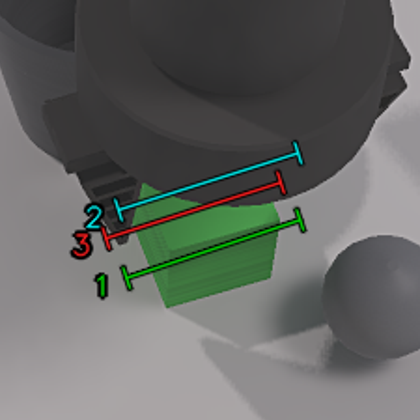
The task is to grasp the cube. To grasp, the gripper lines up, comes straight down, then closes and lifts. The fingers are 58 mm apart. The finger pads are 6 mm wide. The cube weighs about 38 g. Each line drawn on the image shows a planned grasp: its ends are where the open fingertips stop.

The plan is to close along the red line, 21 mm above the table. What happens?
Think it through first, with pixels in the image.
Open fingertips: (106, 238) and (280, 182)
Way in: clear.
The fingers overlap it by 14 mm from their tips.
Width at the pads: 34 mm
Once gripped, the pads press on it head-on.
Weight: about 38 g
Center of mass: (202, 218), 2 mm horizontally from the middle of where it's gripped
The pads can hold that.
Answer: It's held firmly, and lifts cleanly.
